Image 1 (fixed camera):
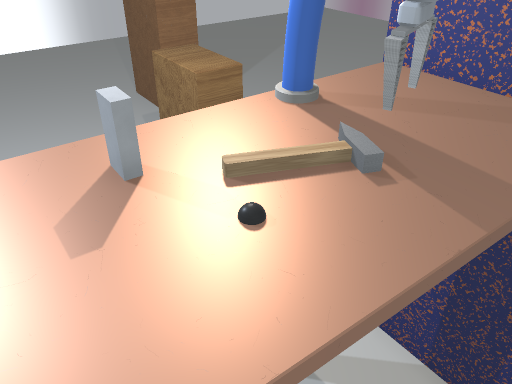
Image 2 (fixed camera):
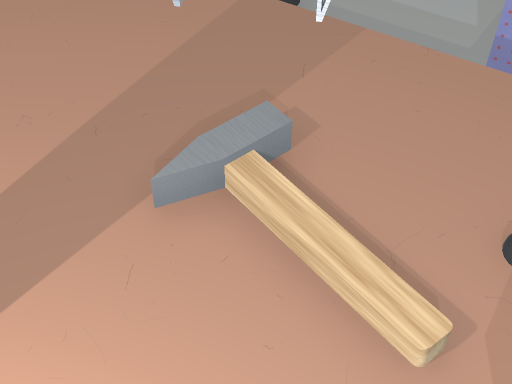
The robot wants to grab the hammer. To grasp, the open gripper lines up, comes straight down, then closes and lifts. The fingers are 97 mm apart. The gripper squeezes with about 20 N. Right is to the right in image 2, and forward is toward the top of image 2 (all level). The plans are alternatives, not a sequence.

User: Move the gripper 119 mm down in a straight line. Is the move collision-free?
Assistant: No

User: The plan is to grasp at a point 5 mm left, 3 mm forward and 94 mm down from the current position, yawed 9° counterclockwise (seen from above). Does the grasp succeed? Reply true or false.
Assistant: false
